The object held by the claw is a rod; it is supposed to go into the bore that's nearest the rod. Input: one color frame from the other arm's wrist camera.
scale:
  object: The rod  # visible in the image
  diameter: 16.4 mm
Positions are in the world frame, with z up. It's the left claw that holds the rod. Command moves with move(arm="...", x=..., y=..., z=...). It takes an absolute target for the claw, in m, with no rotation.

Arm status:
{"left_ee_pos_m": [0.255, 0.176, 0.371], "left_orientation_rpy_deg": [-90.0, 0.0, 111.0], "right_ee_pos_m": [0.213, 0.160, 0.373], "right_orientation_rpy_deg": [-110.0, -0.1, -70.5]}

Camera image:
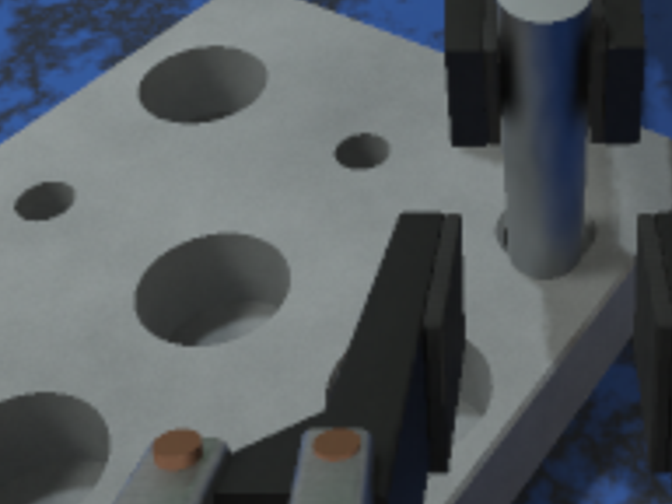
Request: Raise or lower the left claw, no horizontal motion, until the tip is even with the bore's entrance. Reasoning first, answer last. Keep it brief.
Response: Now at [0.255, 0.176, 0.371]
Move by [0.000, 0.000, -0.001]
x: 0.255 + 0.000 = 0.255
y: 0.176 + 0.000 = 0.176
z: 0.371 - 0.001 = 0.370
So: move(arm="left", x=0.255, y=0.176, z=0.370)

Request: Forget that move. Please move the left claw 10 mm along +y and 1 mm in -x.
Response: move(arm="left", x=0.254, y=0.186, z=0.371)
